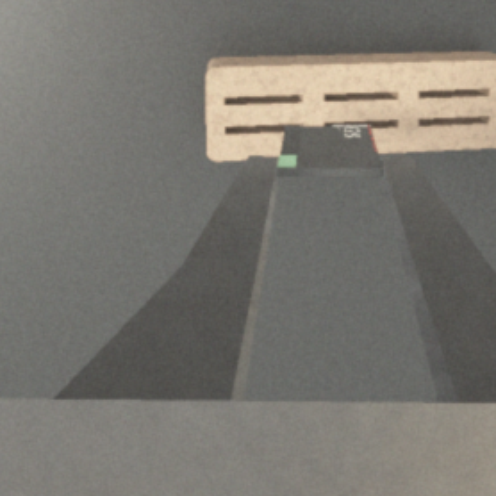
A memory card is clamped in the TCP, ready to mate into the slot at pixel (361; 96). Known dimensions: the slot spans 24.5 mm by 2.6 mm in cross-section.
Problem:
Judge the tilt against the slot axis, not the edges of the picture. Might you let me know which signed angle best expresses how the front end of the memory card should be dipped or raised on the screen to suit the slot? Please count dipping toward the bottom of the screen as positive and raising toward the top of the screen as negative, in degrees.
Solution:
+2°
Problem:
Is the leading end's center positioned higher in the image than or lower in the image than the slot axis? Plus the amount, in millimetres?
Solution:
4.4 mm lower
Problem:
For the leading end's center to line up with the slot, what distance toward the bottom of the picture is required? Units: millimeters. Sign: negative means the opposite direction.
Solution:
-4.4
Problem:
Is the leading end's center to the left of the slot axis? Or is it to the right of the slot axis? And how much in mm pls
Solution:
14.5 mm left
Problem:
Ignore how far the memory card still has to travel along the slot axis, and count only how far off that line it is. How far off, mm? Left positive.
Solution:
14.5 mm
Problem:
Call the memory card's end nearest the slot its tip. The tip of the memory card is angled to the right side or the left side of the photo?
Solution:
It is angled to the right side.
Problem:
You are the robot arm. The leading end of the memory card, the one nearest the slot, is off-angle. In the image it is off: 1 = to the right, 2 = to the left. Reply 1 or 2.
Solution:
1
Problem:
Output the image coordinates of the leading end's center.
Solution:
(327, 128)
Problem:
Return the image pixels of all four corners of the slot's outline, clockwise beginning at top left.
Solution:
(323, 93), (398, 91), (398, 99), (323, 102)
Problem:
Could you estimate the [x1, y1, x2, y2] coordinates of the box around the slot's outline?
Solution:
[323, 91, 398, 102]
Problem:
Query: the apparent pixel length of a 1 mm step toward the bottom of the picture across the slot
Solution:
3.1
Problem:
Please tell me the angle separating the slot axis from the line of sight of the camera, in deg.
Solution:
18
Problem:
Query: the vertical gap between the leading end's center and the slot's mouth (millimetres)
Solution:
20.0
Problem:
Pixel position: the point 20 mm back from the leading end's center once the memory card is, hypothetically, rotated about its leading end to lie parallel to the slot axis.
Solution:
(341, 150)
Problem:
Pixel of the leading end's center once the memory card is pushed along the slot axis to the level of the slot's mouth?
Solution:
(316, 111)
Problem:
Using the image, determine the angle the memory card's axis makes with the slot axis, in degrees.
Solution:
9
